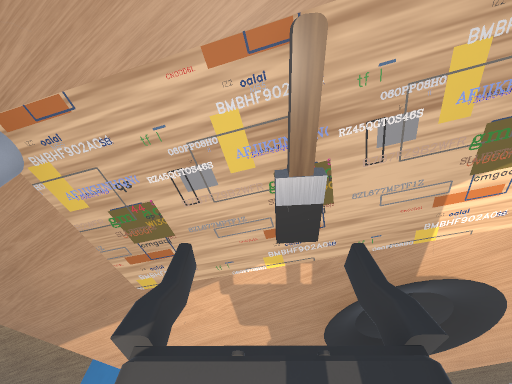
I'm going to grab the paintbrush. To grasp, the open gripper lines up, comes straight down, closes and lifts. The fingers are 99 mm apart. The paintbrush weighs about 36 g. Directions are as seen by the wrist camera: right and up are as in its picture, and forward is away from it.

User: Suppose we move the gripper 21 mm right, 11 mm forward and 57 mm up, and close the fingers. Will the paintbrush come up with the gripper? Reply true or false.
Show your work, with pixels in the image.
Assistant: Open fingertips: [229, 169] and [370, 169]
Their height above the table: 18 mm
Way in: clear.
Between the pads: nothing. They close 5 mm short of it.
Answer: false
